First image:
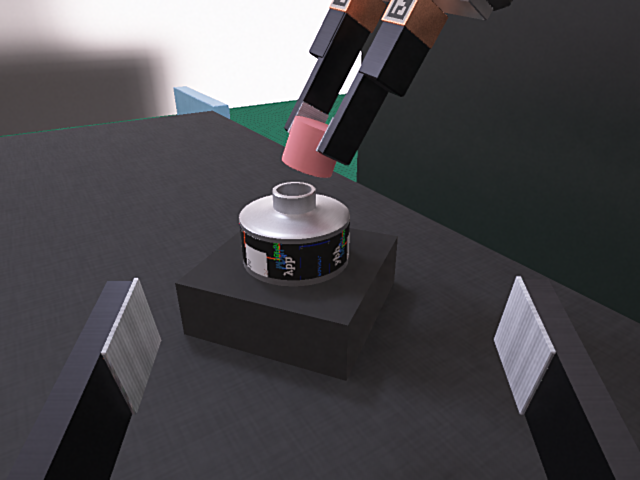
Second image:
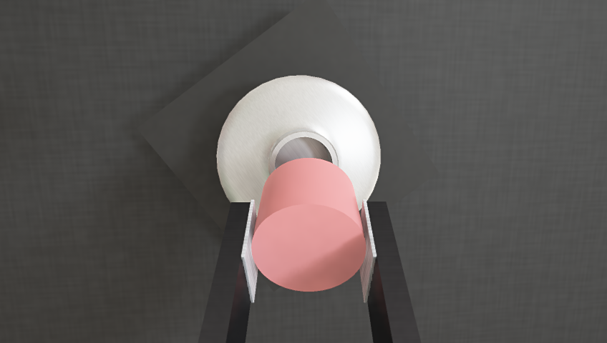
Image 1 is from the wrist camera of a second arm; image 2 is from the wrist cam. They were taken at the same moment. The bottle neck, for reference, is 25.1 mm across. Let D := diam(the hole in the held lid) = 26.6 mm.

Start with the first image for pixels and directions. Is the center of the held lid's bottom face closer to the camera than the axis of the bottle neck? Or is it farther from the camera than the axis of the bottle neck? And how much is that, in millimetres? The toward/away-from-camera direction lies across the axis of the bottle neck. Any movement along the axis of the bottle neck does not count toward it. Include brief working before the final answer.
Leading end at [306, 167], bottle neck at [294, 189]
Gap along the axis ≈ 11.4 mm
Pushed straight on, it lands at [307, 186]
Its miss has a component of 2.9 px farther from the camera
Scale that way ≈ 0.62 px/mm
Offset = 2.9 / 0.62 = 4.7 mm
=> 4.7 mm farther
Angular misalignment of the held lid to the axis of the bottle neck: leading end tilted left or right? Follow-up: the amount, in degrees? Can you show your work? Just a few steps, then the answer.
Leading end at [306, 167]
20 mm back along its center line: [317, 134]
If it were straight, that would be at [306, 133]
The difference has a component of 12.0 px right
At about 1.79 px/mm, that's 12.0 / 1.79 = 6.7 mm
Its tail end leans asin(6.7 / 20) = 20° that way, so its leading end points left
=> 20° left
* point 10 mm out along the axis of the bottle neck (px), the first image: [293, 172]
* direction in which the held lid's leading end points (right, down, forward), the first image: [-0.33, 0.88, 0.35]
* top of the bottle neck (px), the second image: [303, 166]
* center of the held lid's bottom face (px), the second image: [308, 198]
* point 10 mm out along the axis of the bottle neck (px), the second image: [306, 170]
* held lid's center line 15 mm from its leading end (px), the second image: [308, 227]
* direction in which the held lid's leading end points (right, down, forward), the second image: [0.01, -0.49, 0.87]
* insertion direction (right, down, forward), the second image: [-0.09, -0.17, 0.98]
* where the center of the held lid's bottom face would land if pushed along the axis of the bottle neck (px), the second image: [305, 190]
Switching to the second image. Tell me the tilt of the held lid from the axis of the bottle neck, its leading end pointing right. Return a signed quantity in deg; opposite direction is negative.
5
